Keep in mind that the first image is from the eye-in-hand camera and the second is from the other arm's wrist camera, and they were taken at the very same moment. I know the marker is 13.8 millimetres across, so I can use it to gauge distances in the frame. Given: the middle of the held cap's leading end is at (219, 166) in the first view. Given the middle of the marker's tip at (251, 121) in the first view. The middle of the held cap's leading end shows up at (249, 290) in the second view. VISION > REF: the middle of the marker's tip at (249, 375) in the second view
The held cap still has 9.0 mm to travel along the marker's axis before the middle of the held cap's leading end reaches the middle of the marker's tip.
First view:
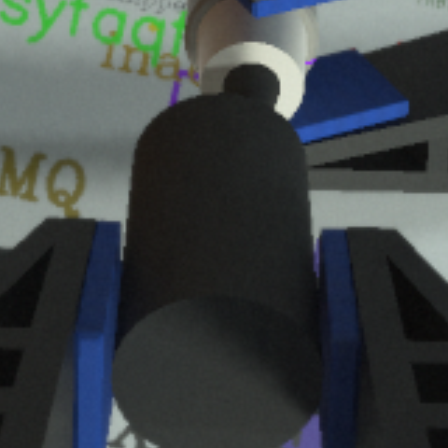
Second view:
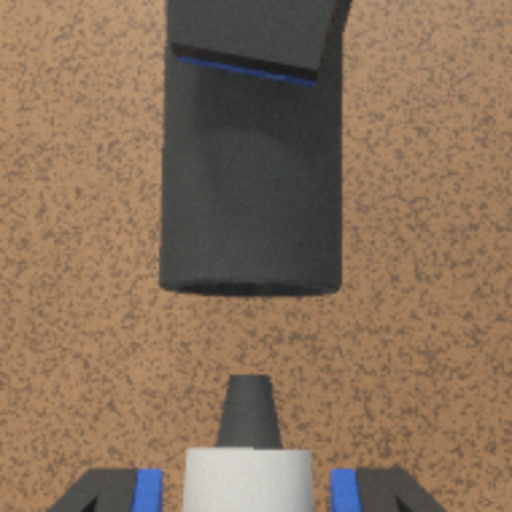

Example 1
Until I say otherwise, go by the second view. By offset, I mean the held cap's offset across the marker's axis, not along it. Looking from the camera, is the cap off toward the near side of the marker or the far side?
Far side

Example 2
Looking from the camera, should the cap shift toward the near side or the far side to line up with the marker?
Near side
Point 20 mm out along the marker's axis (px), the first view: (251, 226)
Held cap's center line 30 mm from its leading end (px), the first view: (217, 350)
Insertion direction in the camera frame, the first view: [0.03, -0.42, 0.91]
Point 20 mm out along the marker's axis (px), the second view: (252, 181)
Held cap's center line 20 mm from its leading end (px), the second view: (252, 103)
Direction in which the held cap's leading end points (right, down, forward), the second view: [-0.02, 0.99, -0.17]
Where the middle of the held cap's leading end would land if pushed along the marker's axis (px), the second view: (248, 377)
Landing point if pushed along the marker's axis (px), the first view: (221, 122)
